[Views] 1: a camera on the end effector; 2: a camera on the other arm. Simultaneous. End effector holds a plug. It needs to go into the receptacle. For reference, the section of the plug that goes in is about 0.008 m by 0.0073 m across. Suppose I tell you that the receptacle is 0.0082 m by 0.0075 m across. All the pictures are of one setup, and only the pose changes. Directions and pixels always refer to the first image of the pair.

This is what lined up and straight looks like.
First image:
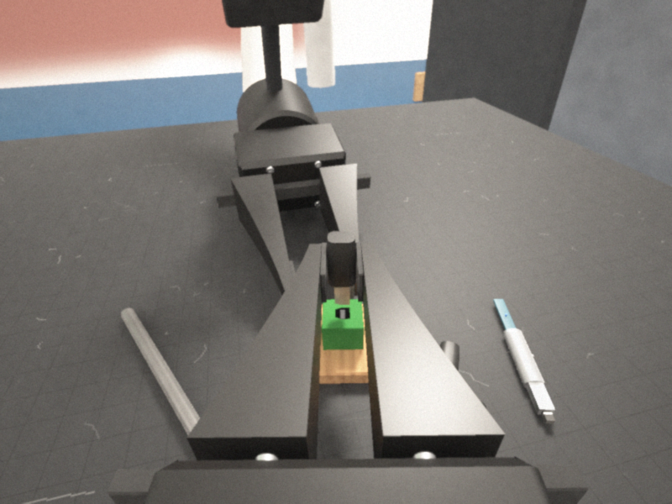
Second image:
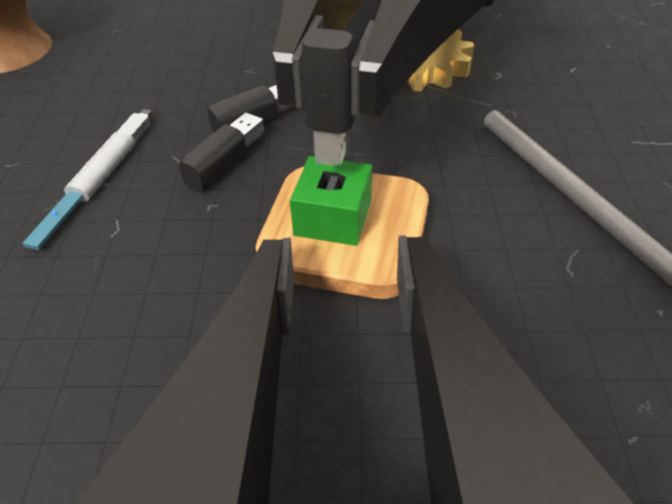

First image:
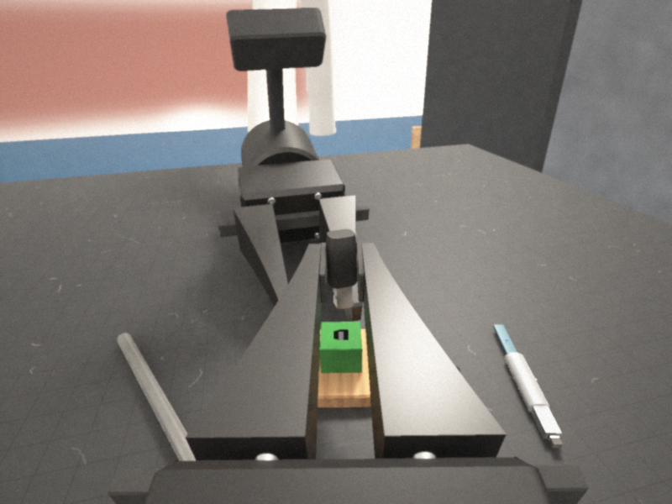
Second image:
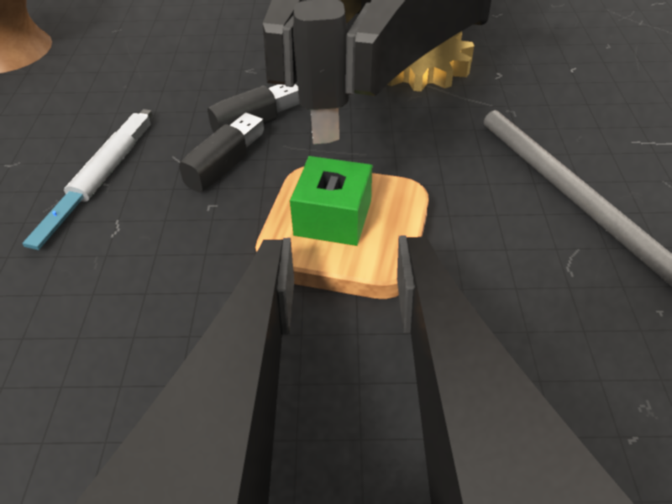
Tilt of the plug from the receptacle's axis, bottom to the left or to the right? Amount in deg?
0°
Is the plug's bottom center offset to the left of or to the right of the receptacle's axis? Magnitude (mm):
1.1 mm right
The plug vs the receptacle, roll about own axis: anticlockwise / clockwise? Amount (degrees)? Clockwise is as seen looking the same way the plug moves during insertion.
18° anticlockwise
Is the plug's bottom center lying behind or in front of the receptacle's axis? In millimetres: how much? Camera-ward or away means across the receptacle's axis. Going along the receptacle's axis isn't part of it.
1.1 mm behind
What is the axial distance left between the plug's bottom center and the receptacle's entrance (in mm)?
17.7

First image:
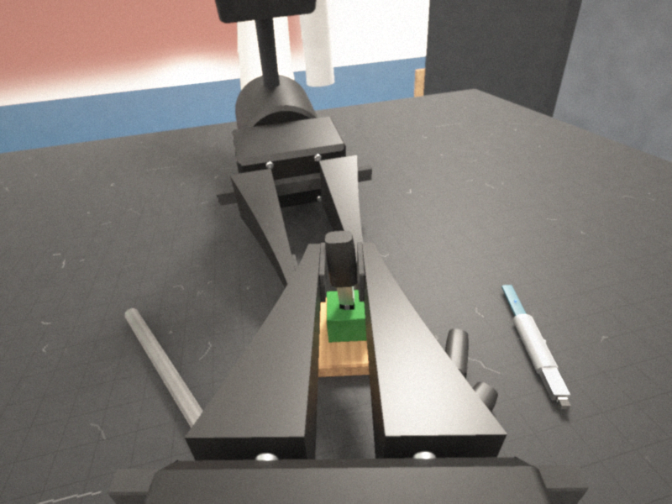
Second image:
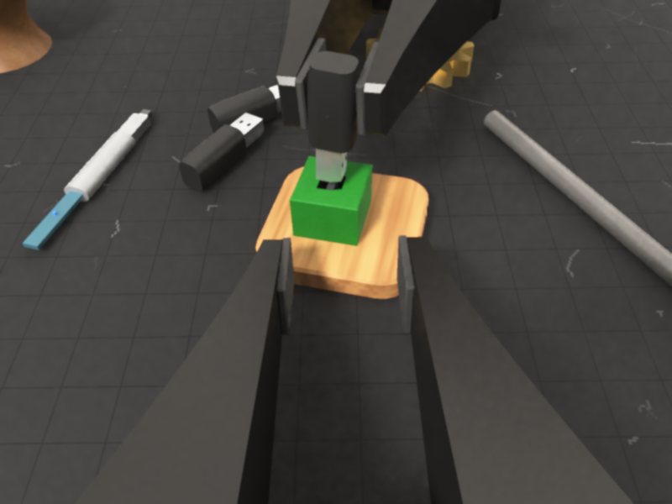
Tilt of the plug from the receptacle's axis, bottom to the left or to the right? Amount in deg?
3° right
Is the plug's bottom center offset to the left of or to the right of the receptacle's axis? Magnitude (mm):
0.0 mm
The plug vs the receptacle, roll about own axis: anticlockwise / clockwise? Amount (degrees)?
3° clockwise
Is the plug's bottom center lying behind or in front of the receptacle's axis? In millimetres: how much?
0.0 mm
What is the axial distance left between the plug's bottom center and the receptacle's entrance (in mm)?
2.9

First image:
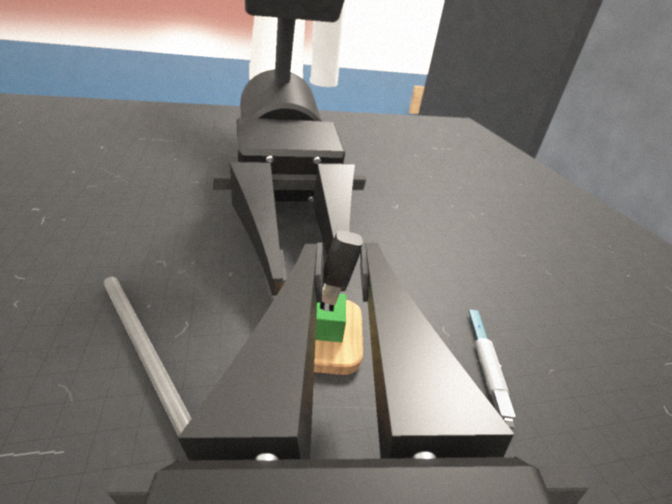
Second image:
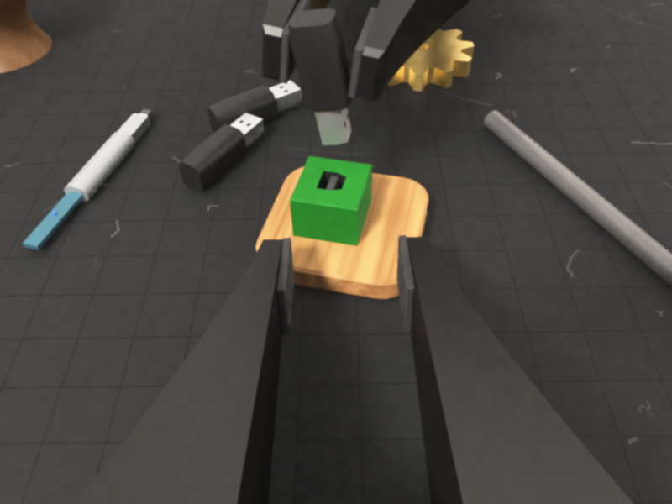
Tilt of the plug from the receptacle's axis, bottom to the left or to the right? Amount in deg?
9° left
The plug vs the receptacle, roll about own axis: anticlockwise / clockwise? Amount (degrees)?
1° anticlockwise
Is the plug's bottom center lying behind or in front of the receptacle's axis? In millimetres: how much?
6.9 mm in front
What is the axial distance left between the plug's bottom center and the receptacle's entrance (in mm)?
11.1

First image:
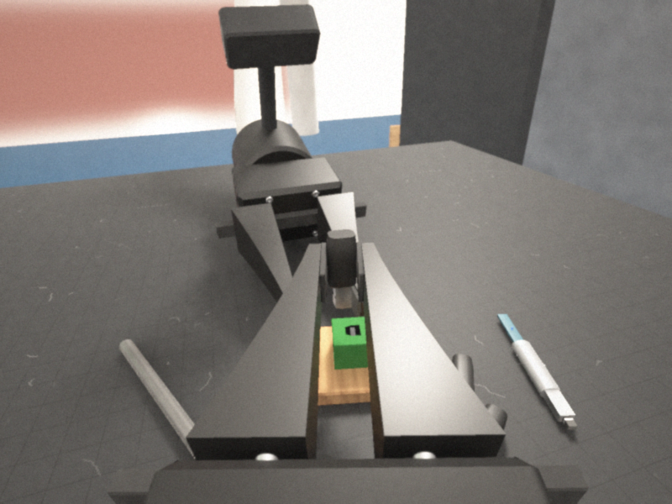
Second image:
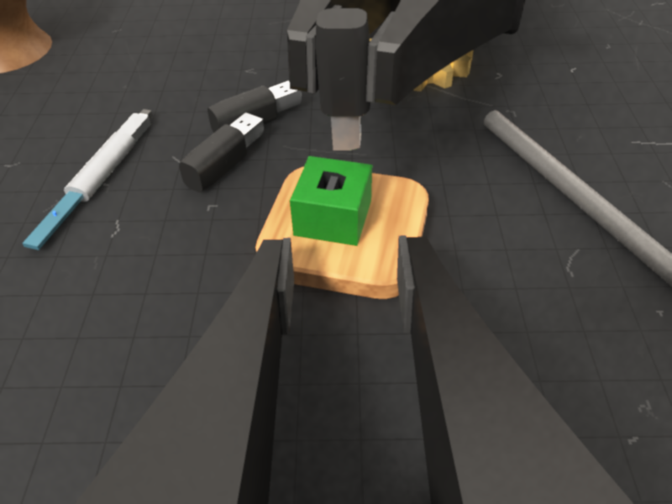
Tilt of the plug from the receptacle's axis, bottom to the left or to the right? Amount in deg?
1° left
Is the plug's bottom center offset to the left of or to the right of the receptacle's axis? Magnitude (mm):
5.1 mm left
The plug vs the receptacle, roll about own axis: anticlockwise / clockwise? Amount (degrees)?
9° anticlockwise
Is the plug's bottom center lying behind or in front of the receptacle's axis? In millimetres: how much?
0.3 mm behind
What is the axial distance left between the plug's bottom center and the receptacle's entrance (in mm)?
15.8

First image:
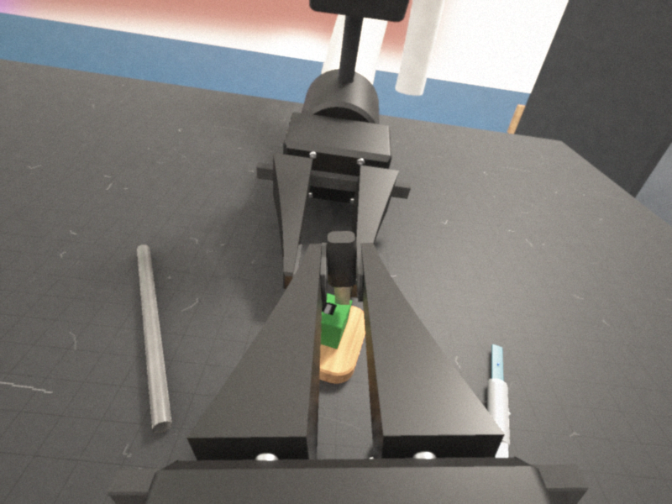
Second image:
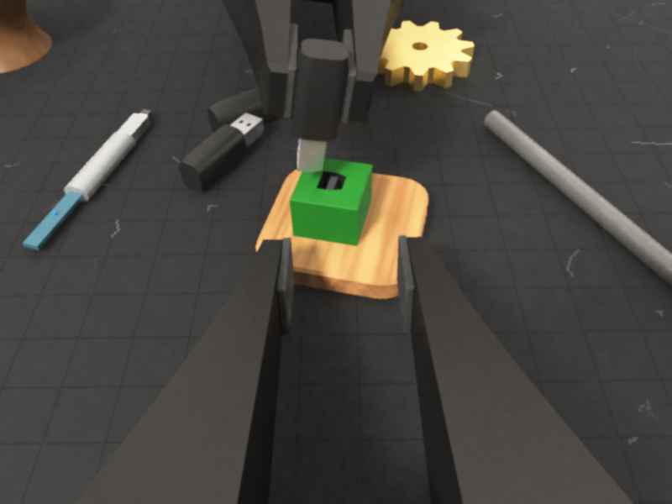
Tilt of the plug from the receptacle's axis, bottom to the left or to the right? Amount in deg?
9° right
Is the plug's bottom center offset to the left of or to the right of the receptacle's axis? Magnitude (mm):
6.3 mm right
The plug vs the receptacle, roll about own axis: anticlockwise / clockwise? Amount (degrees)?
16° anticlockwise
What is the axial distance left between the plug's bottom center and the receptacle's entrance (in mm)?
6.7
